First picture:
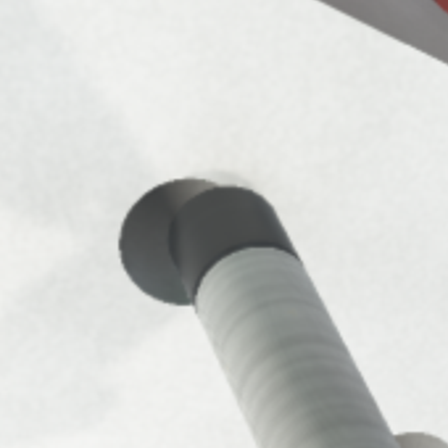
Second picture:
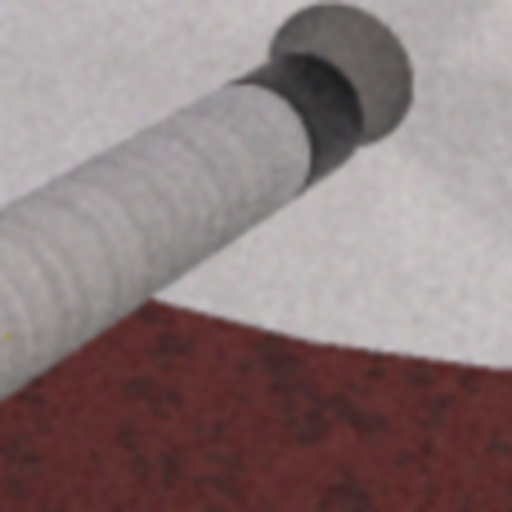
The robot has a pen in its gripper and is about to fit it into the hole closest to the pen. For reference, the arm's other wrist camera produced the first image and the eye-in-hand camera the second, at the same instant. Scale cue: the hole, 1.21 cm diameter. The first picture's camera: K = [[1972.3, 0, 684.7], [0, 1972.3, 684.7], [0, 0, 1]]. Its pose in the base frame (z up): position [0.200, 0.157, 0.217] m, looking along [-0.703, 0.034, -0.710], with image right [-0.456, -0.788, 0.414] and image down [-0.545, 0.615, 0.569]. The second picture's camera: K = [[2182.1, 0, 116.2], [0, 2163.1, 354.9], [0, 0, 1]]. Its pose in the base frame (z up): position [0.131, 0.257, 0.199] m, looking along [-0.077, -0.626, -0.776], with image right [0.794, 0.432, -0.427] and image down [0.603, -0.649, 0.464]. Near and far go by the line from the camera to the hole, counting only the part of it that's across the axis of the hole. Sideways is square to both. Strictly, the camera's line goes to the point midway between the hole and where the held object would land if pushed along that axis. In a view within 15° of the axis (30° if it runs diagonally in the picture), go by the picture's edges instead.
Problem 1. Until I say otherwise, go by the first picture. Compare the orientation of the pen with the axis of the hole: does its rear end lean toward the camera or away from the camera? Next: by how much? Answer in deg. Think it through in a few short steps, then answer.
If it were straight, the pen would be seen about 27° from end-on
It's seen about 34° from end-on
Its rear end leans 34 - 27 = 7° away from the camera, so its leading end points toward the camera
Answer: 7° away
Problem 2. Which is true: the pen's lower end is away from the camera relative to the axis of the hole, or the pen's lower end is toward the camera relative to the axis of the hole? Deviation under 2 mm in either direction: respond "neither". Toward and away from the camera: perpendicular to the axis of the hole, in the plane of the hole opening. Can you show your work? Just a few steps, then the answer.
The first picture: leading end at (221, 230), hole at (187, 242)
The second picture: leading end at (308, 112), hole at (339, 76)
Let g be the gap along the axis, d the offset away from the first picture's camera, and s the offset to the right in the first picture
s ≈ 3.1 mm
In the first picture it looks 0.4 mm out along the axis: 0.45 g + 0.89 d - 0.02 s = 0.4
In the second picture it looks 3.6 mm out along the axis: 0.5 g - 0.03 d + 0.87 s = 3.6
Solving: g = 1.8 mm, d = -0.4 mm
Answer: neither
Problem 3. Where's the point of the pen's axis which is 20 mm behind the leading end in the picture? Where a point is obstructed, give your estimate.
(284, 359)
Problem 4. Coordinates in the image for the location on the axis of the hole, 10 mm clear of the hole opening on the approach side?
(215, 291)
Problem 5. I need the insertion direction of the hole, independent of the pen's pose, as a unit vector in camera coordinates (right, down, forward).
[-0.41, -0.57, 0.71]
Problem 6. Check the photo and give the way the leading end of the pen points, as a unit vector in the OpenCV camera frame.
[-0.40, -0.67, 0.62]
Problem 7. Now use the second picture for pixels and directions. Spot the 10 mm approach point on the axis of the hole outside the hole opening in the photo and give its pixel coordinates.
(291, 125)
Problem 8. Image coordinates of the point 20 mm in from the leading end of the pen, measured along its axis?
(191, 184)
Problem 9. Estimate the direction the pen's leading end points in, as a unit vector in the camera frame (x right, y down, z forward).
[0.48, -0.34, 0.81]
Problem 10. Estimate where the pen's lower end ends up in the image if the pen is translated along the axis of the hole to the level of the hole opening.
(316, 103)
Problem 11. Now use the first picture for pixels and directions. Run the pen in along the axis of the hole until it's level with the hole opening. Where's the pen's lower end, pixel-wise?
(216, 222)
